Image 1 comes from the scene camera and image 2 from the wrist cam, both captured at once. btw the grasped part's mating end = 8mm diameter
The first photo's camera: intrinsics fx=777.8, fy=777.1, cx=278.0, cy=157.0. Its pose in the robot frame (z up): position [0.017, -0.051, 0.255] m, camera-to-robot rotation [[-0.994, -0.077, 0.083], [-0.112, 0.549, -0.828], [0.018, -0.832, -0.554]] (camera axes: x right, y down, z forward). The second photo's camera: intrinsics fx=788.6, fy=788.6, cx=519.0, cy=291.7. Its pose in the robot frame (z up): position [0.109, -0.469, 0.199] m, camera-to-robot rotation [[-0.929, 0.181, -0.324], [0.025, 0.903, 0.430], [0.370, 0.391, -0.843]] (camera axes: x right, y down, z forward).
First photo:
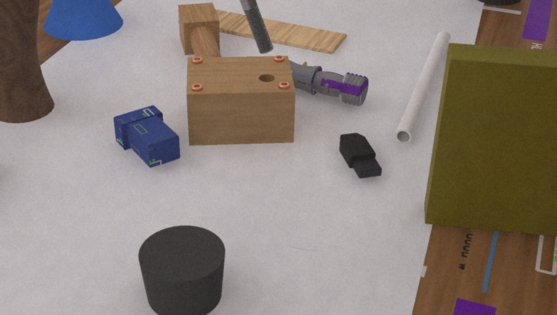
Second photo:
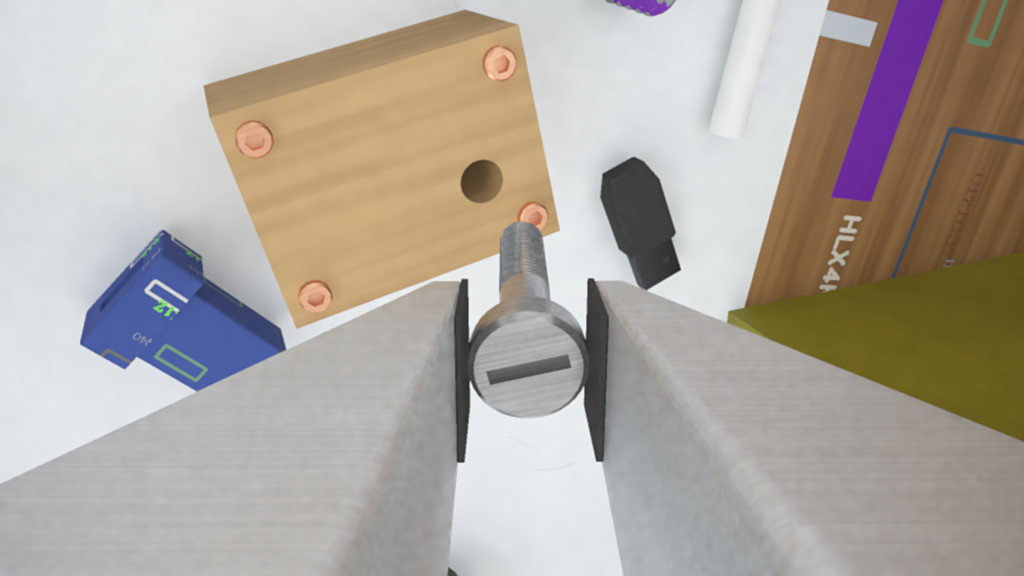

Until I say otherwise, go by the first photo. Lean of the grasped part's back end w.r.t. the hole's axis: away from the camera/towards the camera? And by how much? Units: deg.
Away, 5°
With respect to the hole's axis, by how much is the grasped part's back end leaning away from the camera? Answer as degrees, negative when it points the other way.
5
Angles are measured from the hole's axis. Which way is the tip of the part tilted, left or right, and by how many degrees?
Right, 20 degrees
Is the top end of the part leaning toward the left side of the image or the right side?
Left side
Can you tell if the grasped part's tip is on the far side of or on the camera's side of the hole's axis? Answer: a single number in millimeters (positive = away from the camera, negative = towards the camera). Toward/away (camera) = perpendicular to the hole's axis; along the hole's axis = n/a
-5.7
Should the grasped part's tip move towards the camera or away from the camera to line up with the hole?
Away
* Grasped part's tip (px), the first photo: (266, 50)
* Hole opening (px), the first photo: (266, 78)
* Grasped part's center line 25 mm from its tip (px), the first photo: (250, 6)
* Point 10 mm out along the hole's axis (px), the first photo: (266, 61)
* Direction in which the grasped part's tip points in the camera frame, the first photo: [0.33, 0.83, 0.46]
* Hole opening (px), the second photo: (481, 181)
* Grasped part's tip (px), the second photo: (521, 241)
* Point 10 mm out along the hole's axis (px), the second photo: (499, 196)
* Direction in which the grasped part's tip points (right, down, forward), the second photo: [-0.02, -0.39, 0.92]
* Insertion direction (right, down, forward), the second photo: [-0.37, -0.39, 0.84]
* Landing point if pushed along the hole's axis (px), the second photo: (485, 208)
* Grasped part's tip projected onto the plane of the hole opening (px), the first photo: (266, 83)
